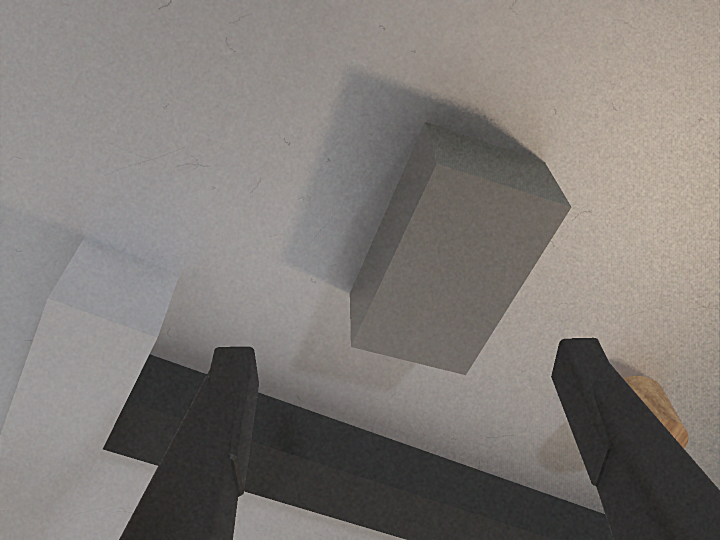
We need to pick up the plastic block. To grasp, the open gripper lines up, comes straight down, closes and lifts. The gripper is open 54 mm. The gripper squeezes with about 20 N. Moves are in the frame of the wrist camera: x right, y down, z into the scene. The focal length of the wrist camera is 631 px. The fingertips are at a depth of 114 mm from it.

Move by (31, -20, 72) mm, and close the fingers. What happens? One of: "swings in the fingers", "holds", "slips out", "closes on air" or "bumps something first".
bumps something first

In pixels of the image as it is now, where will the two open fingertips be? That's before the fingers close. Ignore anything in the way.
(401, 260) and (583, 256)

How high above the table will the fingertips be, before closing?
15 mm

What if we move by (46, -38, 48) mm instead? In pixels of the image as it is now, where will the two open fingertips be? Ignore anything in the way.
(467, 189) and (674, 184)

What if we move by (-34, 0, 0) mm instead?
(69, 365) and (368, 358)

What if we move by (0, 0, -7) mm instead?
(250, 371) and (566, 363)

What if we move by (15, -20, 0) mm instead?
(337, 255) and (634, 248)
